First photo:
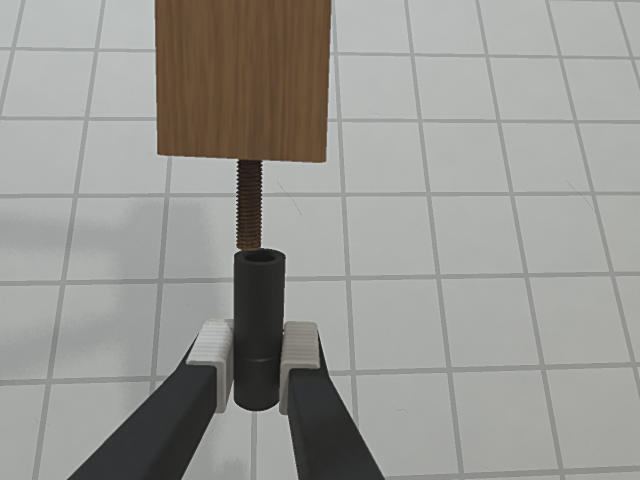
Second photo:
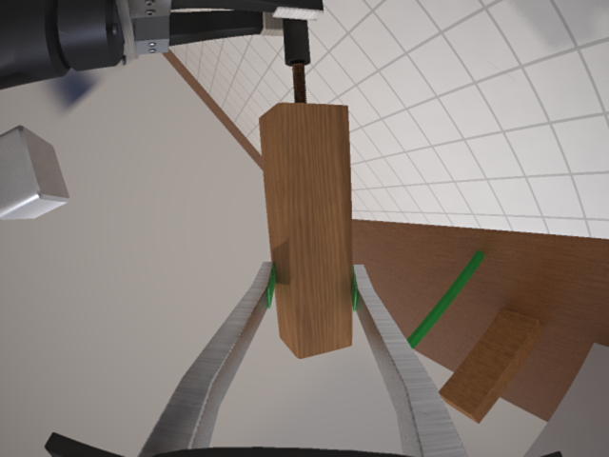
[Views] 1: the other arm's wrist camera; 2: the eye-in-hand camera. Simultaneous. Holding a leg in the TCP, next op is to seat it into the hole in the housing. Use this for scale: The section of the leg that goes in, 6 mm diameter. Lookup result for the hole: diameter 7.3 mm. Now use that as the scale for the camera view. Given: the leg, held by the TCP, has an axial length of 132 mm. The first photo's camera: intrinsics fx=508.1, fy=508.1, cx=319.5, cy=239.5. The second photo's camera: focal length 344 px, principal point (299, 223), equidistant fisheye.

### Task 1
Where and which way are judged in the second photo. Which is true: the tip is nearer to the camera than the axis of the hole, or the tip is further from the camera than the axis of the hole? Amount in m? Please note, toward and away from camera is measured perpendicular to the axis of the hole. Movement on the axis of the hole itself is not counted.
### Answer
nearer, 0.0027 m
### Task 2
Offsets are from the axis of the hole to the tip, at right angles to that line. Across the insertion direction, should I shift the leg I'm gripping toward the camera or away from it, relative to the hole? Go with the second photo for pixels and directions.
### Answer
I should shift it away from the camera.
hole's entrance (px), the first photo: (259, 256)
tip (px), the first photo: (248, 246)
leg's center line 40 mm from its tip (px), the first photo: (250, 66)
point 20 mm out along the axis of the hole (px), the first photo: (261, 172)
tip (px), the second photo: (298, 65)
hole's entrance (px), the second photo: (297, 62)
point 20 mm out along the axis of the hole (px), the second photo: (300, 102)
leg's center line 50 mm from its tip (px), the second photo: (304, 170)
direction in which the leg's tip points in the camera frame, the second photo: [-0.06, -0.99, -0.11]
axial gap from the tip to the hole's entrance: 0.0025 m
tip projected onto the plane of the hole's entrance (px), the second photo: (297, 60)
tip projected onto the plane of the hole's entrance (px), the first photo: (248, 257)
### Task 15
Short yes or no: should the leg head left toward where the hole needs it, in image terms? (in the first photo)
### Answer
No
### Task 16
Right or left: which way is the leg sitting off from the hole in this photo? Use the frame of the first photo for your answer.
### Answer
left
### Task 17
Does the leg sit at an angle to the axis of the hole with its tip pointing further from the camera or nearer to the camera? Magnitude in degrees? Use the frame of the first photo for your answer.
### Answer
0 deg
